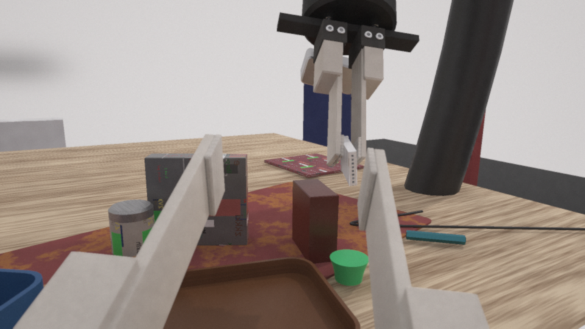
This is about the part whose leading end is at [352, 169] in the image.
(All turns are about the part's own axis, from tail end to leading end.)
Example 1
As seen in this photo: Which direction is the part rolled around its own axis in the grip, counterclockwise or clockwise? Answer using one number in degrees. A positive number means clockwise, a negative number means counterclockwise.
-14
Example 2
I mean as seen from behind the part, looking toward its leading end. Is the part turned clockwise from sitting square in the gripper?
Yes
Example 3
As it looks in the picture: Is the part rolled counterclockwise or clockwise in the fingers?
Counterclockwise
